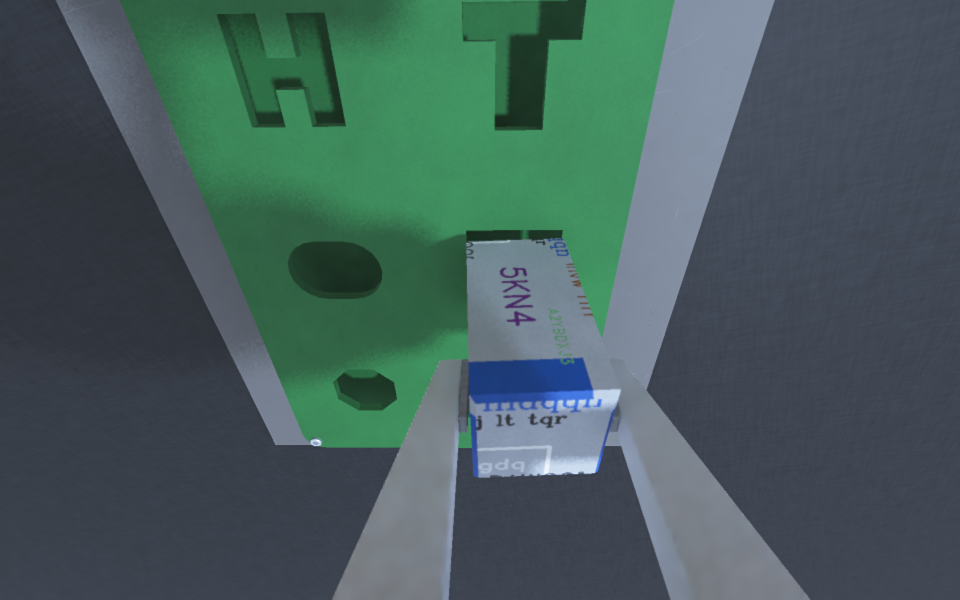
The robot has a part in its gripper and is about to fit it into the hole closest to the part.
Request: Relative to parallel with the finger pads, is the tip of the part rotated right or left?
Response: Left

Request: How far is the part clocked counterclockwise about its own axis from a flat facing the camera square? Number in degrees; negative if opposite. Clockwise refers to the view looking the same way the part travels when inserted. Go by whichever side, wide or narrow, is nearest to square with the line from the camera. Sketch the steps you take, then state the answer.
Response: Across its tip, its midline runs from (471, 279) to (554, 276)
Square to the camera, that would run from (472, 284) to (554, 270)
So it's rolled about 9° clockwise
Final answer: -9

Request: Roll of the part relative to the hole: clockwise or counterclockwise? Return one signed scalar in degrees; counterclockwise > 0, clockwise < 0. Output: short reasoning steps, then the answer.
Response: Across its tip, its midline runs from (471, 279) to (554, 276)
Matched to the hole, that would run from (471, 278) to (554, 276)
So it's rolled about 1° counterclockwise
Final answer: 1

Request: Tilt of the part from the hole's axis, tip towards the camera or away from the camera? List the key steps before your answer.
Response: If it were straight, the part would be seen about 34° from end-on
It's seen about 36° from end-on
Its rear end leans 36 - 34 = 2° away from the camera, so its tip points towards the camera
Final answer: Towards
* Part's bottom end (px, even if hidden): (513, 277)
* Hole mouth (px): (512, 270)
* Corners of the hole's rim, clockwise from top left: (466, 230), (562, 229), (553, 306), (468, 306)
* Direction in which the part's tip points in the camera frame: [-0.03, -0.61, 0.79]
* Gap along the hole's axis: 3.8 mm
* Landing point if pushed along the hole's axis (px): (512, 271)
